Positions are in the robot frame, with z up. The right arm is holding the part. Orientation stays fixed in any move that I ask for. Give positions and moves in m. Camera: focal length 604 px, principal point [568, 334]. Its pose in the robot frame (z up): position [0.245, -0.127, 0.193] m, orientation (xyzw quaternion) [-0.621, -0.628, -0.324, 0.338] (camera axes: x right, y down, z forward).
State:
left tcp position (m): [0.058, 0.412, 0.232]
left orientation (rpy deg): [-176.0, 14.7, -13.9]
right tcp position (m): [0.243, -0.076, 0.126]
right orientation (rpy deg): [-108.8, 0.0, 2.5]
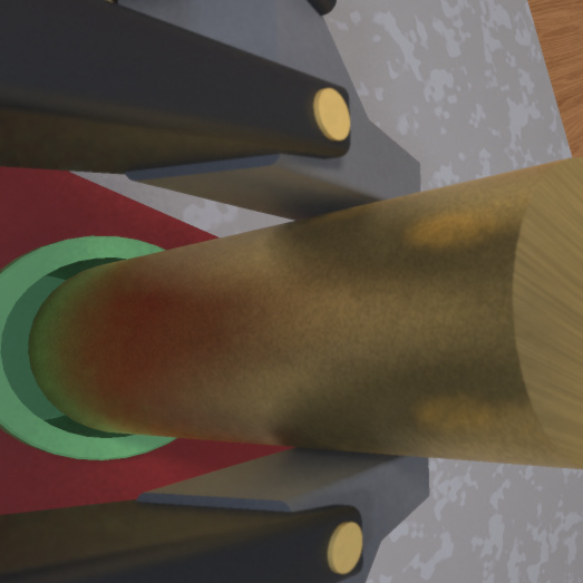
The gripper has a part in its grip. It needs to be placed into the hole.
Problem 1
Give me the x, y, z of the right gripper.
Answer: [0.243, -0.076, 0.126]
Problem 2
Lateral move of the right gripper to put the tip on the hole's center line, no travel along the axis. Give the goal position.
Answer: [0.243, -0.077, 0.126]
